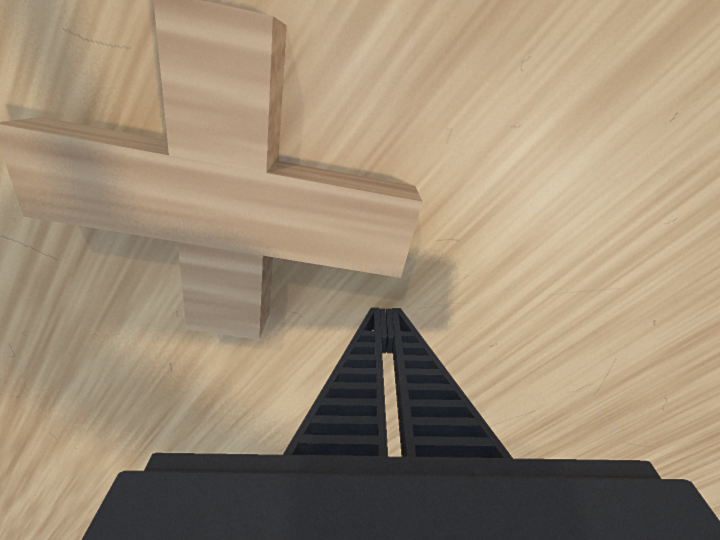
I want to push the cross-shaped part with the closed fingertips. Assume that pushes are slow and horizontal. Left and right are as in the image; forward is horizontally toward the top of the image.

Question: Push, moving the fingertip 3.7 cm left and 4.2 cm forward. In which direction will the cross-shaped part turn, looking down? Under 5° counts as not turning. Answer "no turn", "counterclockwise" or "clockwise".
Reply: counterclockwise
